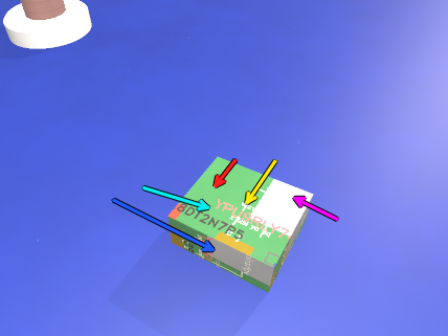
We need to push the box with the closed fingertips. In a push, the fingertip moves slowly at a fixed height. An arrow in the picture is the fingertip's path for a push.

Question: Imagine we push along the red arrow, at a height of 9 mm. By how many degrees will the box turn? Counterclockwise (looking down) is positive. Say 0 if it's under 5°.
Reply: 16
